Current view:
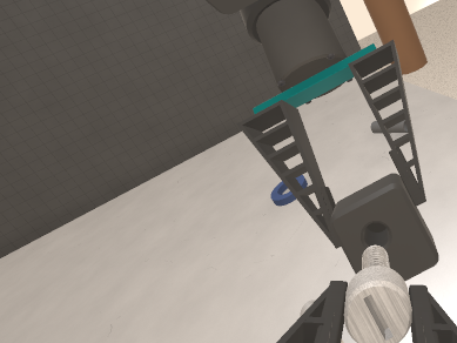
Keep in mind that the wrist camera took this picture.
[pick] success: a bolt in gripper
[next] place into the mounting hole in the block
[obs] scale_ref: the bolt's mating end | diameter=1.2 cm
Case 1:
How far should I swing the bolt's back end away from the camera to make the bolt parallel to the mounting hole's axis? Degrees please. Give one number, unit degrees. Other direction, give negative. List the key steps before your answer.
If it were straight, the bolt would be seen about 28° from end-on
It's seen about 28° from end-on
Its back end leans 28 - 28 = 0°
So: 0

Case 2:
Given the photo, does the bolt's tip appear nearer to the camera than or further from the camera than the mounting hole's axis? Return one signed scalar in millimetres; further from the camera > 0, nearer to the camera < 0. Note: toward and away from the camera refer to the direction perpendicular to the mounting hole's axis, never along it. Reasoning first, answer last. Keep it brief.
Leading end at (375, 257), mounting hole at (376, 236)
Gap along the axis ≈ 18.4 mm
Pushed straight in, it lands at (376, 237)
Its miss has a component of 1.1 px further from the camera
Scale that way ≈ 2.03 px/mm
Offset = 1.1 / 2.03 = 0.5 mm
So: 0.5

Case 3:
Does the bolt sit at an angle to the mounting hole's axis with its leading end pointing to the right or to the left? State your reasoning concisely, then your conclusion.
Leading end at (375, 257)
30 mm back along its center line: (377, 305)
If it were straight, that would be at (373, 305)
The difference has a component of 4.5 px to the right
At about 2.89 px/mm, that's 4.5 / 2.89 = 1.6 mm
Its back end leans asin(1.6 / 30) = 3° that way, so its leading end points to the left
So: Left

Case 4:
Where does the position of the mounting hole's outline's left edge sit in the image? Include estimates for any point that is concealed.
(363, 236)

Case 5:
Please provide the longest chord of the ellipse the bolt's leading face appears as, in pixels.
26

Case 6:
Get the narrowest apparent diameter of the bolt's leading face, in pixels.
26

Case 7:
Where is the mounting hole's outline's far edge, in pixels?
(375, 249)

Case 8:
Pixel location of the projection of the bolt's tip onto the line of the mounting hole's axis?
(375, 256)
